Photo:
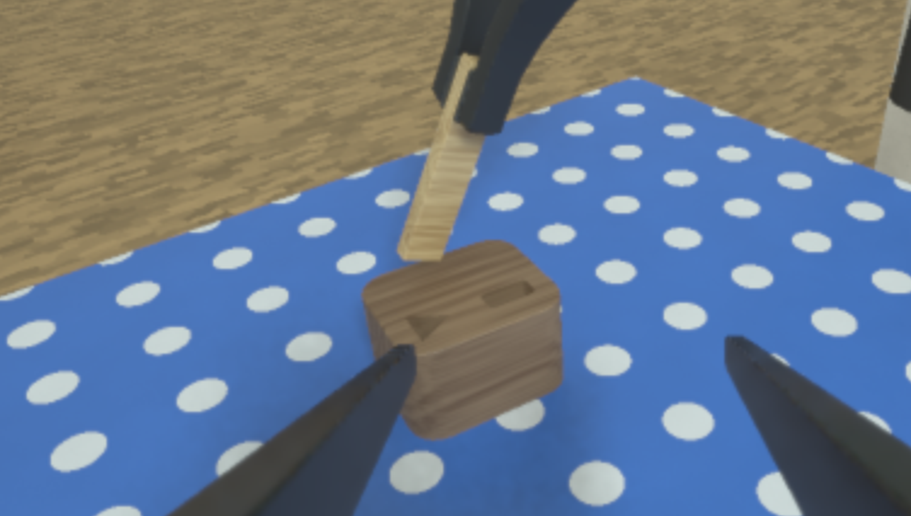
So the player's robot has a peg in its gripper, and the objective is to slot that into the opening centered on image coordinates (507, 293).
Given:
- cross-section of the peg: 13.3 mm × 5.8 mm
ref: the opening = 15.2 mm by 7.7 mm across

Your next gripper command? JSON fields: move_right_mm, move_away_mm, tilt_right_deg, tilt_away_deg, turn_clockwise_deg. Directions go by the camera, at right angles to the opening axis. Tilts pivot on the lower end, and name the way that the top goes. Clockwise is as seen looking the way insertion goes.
{"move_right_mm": 24.8, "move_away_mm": -17.4, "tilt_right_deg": -24, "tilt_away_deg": -2, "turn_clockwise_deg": 5}
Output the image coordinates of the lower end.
(418,255)
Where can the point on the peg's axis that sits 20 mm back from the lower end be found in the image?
(438,199)
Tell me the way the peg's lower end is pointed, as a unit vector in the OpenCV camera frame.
[-0.37, 0.84, 0.41]
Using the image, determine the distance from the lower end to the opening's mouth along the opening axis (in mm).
6
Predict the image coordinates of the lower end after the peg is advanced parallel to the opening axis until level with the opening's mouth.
(421,270)
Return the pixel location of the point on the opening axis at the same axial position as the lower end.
(506,278)
